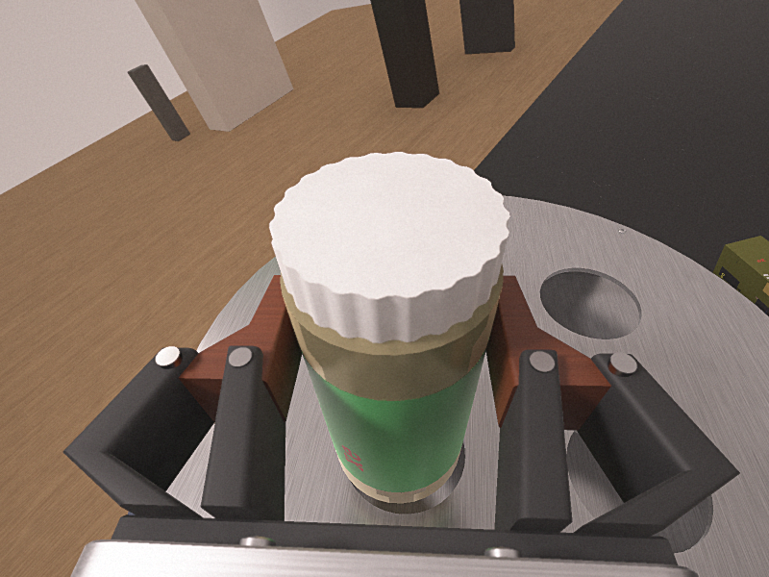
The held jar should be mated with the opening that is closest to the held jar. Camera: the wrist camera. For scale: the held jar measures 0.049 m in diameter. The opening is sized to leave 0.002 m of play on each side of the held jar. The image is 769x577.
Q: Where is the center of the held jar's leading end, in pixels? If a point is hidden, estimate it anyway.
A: [398, 437]
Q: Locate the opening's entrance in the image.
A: [403, 445]
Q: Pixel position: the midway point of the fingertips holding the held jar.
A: [393, 301]
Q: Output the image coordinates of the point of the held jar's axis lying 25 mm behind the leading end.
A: [396, 408]
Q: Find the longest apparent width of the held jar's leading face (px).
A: 113
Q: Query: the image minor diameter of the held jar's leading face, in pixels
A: 111
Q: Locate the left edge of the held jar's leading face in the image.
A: [341, 438]
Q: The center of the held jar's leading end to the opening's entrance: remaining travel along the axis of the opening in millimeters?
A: 16.8 mm
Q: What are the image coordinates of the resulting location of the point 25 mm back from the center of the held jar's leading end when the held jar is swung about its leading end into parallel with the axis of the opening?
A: [396, 408]
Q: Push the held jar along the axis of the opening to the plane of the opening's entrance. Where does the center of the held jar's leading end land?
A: [398, 453]
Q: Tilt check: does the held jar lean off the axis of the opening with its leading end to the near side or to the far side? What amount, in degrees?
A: 0°
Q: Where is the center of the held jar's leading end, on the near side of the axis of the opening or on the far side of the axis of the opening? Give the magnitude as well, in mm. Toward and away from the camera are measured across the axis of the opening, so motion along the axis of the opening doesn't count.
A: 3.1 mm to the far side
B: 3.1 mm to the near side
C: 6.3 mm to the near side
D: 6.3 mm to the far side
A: B
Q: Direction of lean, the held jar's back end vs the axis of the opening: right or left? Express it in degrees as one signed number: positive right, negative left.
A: 0
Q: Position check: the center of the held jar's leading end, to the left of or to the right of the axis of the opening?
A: left
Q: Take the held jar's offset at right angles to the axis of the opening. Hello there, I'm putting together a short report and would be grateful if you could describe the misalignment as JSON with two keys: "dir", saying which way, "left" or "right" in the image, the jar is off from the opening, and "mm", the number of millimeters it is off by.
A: {"dir": "left", "mm": 2.3}
